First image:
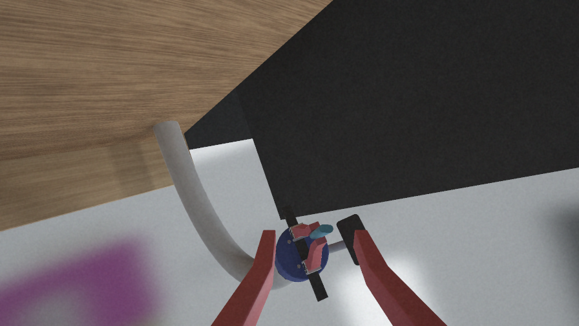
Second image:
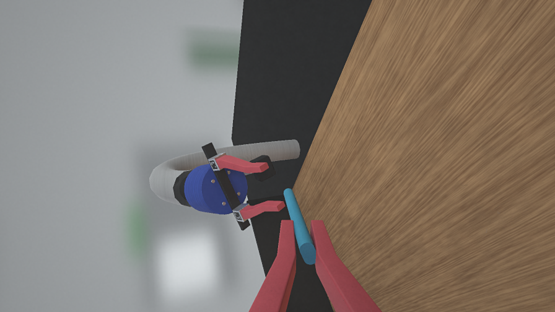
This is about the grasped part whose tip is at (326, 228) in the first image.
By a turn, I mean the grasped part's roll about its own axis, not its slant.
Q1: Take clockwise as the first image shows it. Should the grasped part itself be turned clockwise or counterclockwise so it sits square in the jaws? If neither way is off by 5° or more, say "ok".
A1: Counterclockwise
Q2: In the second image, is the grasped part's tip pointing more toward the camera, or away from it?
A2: Away
